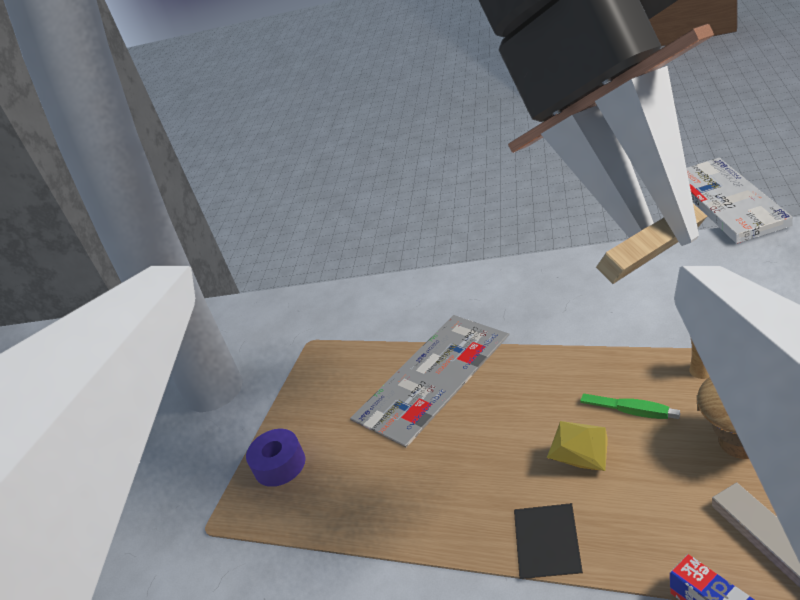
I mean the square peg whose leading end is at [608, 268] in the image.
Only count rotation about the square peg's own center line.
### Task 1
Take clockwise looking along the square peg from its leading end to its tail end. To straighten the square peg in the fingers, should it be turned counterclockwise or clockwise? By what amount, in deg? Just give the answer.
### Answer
26 deg clockwise
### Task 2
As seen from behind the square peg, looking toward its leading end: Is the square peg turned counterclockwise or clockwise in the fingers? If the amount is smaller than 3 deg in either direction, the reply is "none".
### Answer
clockwise
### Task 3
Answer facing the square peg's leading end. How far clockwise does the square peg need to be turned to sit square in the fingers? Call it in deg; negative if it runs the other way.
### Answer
26
